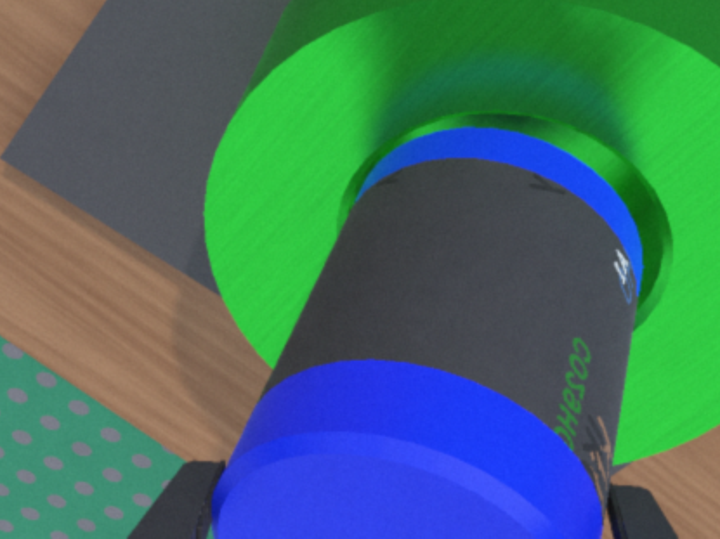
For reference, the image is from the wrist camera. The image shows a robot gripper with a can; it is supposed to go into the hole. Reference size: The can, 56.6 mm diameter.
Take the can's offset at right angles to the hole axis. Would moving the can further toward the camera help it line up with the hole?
No
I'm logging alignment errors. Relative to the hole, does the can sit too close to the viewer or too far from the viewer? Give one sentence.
It sits too close to the viewer.
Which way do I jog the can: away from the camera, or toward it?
away
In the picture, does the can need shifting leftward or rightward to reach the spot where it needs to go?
It needs shifting rightward.
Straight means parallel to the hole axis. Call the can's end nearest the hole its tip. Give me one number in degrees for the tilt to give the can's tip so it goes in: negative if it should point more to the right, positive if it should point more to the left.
+7°
